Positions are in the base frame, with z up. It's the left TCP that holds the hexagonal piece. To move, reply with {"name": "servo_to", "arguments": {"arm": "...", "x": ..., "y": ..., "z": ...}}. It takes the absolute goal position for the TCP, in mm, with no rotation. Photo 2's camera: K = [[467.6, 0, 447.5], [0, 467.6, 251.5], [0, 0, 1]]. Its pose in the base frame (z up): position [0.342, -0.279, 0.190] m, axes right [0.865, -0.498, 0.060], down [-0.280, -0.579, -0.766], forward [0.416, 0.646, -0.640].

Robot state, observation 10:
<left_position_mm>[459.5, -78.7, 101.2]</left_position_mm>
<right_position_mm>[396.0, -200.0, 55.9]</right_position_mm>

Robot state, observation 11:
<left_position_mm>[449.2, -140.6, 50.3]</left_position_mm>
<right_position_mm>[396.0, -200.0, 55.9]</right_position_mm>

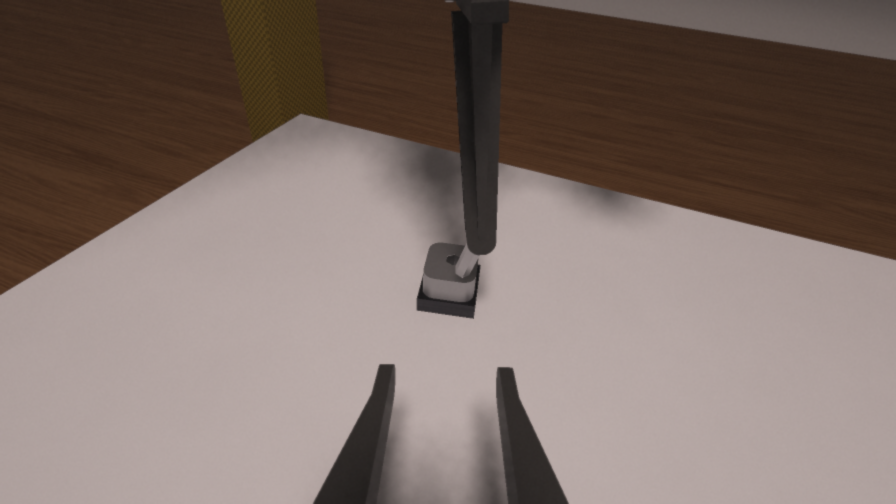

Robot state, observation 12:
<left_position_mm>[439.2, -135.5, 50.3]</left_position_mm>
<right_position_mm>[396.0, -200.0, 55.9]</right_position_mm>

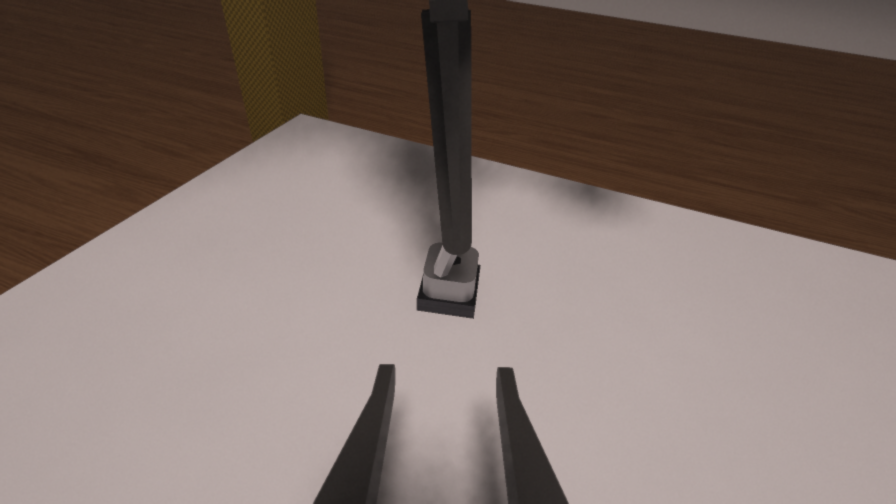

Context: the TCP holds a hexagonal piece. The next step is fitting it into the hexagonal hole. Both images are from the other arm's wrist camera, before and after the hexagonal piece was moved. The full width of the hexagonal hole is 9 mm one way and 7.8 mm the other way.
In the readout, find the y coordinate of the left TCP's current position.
-135.5 mm
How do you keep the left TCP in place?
{"name": "servo_to", "arguments": {"arm": "left", "x": 439.2, "y": -135.5, "z": 50.3}}
